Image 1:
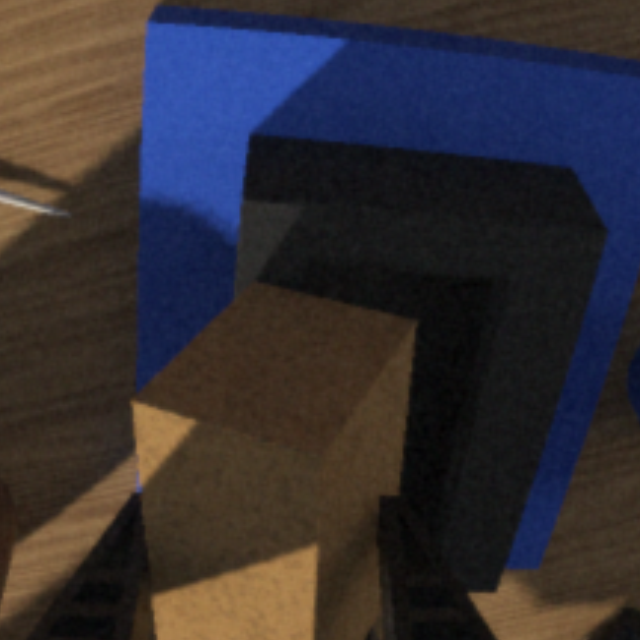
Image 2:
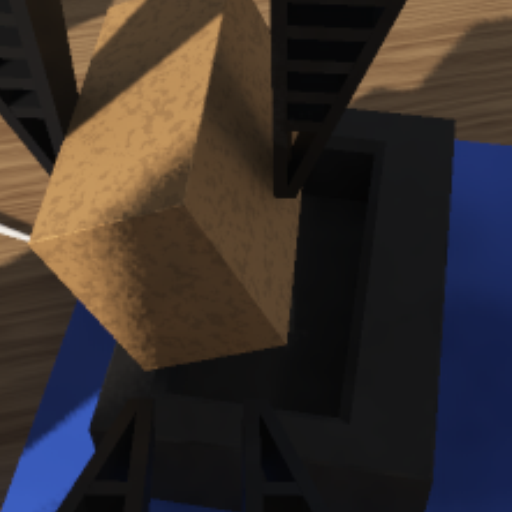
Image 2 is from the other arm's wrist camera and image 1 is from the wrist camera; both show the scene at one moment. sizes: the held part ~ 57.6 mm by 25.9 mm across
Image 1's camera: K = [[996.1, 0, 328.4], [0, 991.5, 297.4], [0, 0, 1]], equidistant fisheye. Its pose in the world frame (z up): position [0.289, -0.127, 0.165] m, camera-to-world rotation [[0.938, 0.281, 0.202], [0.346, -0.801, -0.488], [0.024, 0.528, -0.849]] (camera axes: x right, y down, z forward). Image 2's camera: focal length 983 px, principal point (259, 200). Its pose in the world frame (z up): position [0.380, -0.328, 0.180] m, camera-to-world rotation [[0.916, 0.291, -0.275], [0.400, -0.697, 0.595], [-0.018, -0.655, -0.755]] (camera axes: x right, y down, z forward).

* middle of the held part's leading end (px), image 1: (325, 452)
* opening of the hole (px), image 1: (373, 432)
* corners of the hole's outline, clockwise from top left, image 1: (304, 269), (495, 286), (427, 560), (271, 551)
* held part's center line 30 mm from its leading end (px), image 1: (243, 570)
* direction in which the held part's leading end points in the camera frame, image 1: [0.39, -0.44, 0.81]
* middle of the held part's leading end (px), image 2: (234, 226)
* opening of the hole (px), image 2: (279, 255)
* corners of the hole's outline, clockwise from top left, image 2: (232, 131), (375, 147), (339, 412), (163, 386)
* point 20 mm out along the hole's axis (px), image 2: (279, 183)
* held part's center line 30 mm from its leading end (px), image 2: (154, 111)
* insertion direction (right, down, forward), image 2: [0.02, 0.66, 0.76]
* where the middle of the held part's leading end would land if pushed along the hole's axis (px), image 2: (236, 248)
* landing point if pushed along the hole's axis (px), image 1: (324, 427)
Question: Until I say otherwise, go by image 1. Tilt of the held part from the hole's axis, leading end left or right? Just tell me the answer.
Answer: right
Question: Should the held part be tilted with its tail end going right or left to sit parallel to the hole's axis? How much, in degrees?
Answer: right, 23.9 degrees
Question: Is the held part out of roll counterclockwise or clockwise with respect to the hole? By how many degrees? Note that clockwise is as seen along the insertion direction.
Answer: counterclockwise, 4.7 degrees
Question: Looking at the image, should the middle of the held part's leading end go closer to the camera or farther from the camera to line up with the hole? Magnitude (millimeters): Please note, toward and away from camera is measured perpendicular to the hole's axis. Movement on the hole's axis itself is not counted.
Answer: farther, 2 mm
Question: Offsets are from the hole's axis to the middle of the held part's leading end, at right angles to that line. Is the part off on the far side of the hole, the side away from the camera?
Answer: No
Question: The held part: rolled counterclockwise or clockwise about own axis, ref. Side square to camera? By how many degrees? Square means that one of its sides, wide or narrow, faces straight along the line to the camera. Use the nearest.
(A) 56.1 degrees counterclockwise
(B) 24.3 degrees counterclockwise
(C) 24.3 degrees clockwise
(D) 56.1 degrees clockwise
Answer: B
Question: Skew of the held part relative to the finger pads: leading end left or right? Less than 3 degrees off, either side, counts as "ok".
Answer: right
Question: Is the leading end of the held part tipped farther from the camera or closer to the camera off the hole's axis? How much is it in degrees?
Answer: farther, 4.6 degrees
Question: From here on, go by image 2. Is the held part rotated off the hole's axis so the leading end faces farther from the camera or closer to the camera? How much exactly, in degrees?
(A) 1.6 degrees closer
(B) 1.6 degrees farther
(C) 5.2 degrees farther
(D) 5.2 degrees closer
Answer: D
